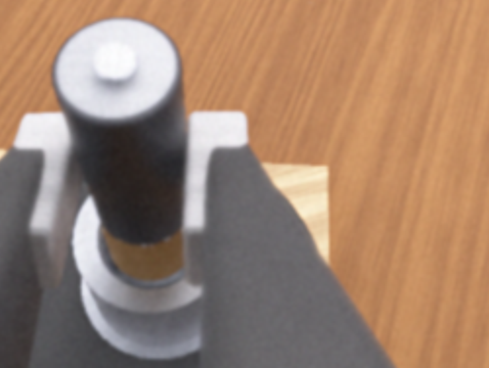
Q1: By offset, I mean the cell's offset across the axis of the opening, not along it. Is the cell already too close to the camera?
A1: Yes

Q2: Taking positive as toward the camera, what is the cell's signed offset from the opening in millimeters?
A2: +1.0 mm
